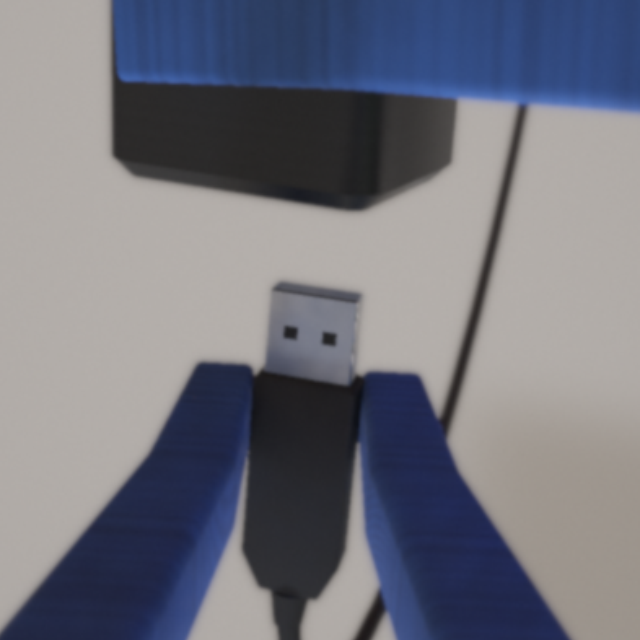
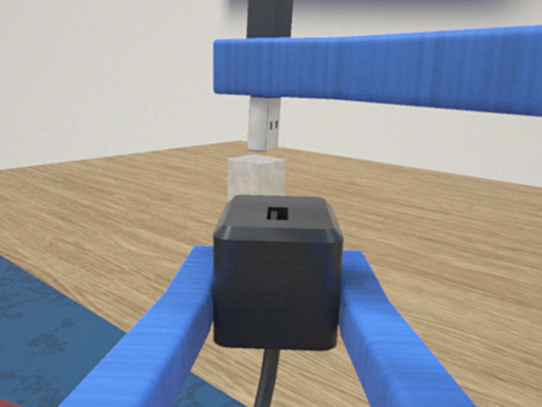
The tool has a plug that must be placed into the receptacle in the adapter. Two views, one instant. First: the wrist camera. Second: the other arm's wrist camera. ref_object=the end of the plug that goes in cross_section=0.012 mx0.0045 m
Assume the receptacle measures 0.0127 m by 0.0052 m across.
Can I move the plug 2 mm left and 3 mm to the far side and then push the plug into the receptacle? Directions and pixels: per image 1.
No. That move goes the wrong way. Twist the plug 13° counterclockwise, as seen from its rear end. Move the plug 2 mm left and 3 mm to the near side. Then guide it straight in.
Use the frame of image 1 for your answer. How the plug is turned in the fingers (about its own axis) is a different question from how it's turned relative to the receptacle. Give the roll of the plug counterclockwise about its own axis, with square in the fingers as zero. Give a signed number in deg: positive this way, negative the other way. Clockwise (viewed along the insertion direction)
13
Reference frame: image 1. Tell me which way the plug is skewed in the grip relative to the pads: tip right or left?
Right
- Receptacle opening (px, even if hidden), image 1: (310, 179)
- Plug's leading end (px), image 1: (317, 290)
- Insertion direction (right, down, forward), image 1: [0.05, -0.95, -0.30]
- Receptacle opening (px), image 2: (277, 213)
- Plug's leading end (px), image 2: (263, 148)
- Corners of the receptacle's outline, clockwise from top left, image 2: (267, 206), (288, 207), (288, 220), (266, 219)
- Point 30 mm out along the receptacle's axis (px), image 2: (281, 86)
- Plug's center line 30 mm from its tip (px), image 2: (270, 13)
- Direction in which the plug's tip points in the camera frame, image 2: [-0.06, 0.97, 0.22]
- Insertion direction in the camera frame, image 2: [-0.03, 0.97, 0.24]
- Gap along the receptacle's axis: 16 mm
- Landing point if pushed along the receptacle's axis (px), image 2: (261, 212)
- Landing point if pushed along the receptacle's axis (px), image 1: (323, 175)
